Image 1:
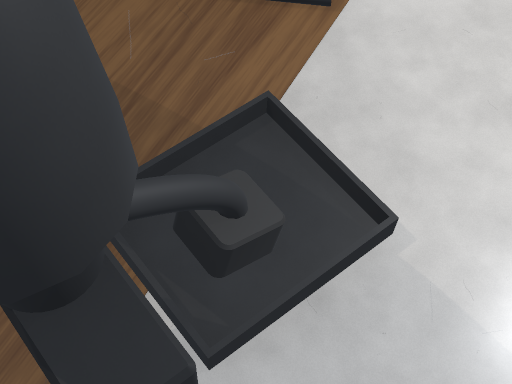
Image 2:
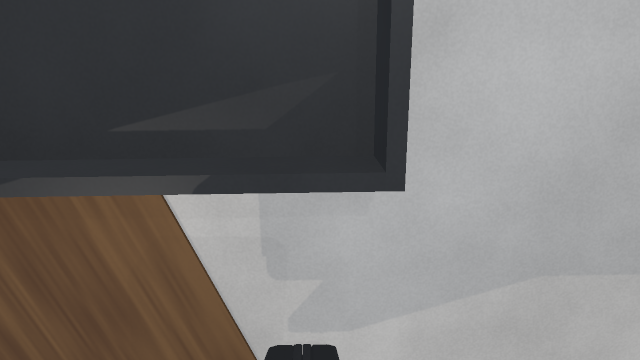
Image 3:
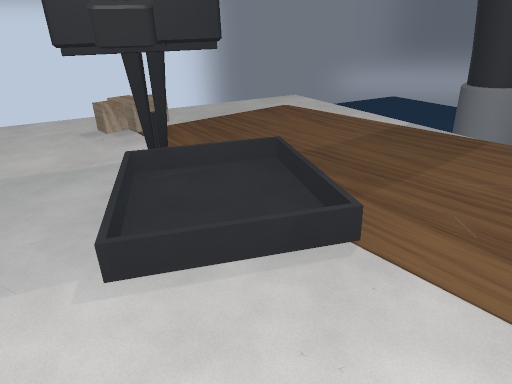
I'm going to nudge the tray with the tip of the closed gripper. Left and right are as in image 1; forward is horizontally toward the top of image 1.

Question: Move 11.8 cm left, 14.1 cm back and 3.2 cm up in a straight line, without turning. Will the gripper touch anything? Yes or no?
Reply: Yes
